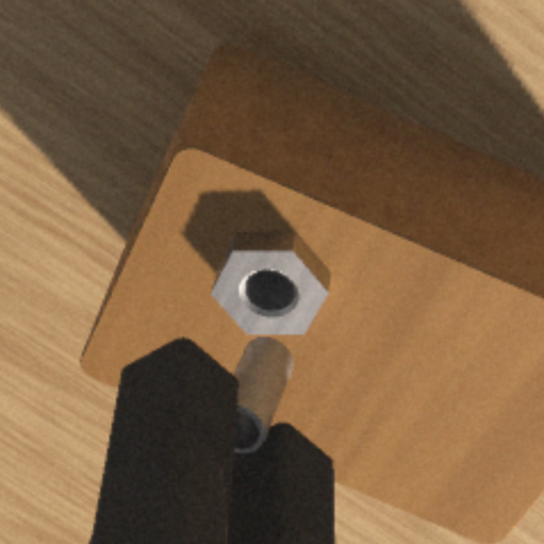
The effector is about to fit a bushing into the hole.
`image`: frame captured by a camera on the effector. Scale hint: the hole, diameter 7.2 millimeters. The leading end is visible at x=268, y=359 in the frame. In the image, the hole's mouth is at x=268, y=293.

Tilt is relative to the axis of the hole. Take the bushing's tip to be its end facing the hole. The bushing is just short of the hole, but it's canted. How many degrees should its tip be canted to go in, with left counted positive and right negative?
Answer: +8°

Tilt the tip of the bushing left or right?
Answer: Left

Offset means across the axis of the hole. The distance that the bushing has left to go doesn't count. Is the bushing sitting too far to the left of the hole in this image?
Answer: No

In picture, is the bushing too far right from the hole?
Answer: Yes

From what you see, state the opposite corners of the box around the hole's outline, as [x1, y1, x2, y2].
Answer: [243, 273, 294, 313]

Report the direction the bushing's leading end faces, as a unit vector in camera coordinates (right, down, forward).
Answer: [0.28, -0.29, 0.92]

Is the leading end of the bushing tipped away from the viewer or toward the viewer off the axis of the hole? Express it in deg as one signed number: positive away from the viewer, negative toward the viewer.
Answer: 7

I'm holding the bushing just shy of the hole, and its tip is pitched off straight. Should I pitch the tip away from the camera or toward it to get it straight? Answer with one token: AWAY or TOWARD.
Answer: TOWARD

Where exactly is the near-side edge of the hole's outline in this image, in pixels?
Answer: x=272, y=273

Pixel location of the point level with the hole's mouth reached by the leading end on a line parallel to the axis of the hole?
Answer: x=280, y=292

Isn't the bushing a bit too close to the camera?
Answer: Yes

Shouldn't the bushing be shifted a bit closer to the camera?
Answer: No

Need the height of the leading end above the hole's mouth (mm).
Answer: 13 mm
